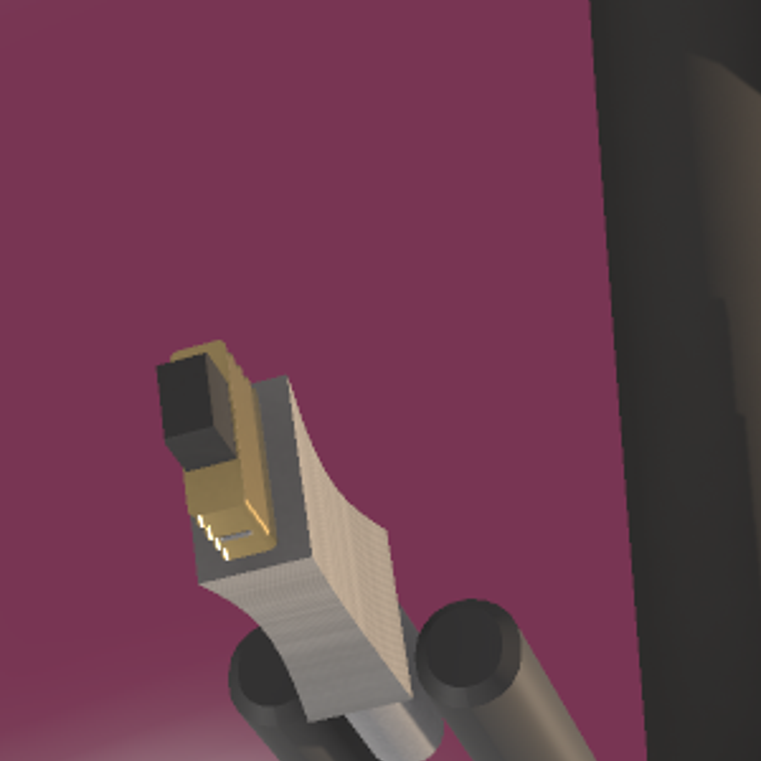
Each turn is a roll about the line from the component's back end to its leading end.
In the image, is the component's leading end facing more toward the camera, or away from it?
toward

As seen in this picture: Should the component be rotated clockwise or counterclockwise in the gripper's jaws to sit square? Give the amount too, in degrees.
7 deg clockwise

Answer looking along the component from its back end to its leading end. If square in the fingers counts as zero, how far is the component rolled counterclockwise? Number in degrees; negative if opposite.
-7

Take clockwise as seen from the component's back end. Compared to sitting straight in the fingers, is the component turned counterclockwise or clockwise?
clockwise
